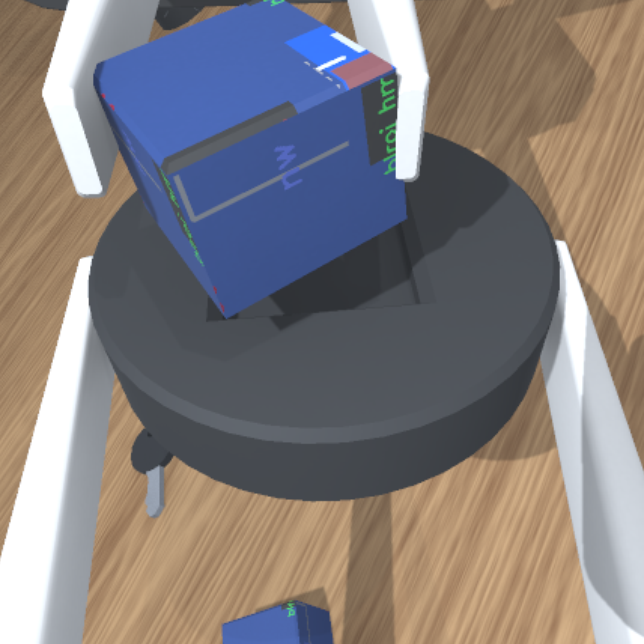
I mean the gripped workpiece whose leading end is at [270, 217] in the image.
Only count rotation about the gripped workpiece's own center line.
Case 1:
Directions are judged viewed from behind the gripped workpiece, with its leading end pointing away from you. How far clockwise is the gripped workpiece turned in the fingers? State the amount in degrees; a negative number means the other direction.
-28
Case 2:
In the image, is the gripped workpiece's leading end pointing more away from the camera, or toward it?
away
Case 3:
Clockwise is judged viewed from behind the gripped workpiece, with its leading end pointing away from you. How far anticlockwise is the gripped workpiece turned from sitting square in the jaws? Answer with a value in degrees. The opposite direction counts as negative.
28
